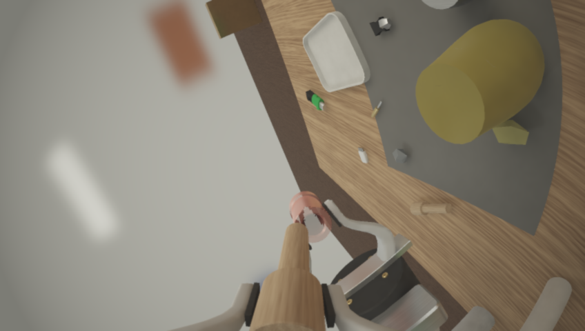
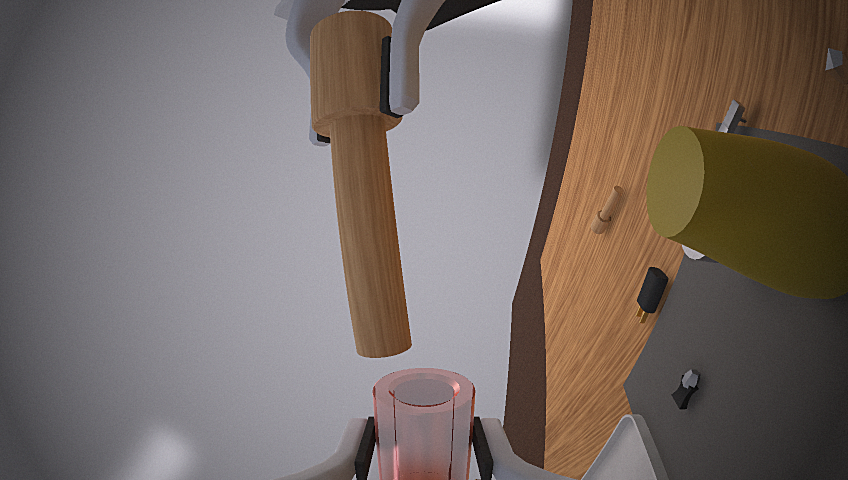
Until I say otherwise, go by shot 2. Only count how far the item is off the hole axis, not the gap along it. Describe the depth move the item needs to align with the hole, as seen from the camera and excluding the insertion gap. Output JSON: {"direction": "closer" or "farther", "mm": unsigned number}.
{"direction": "closer", "mm": 6}
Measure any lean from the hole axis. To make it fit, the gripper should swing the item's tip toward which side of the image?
Left
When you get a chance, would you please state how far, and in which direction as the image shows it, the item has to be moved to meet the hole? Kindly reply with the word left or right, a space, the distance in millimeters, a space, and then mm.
right 10 mm
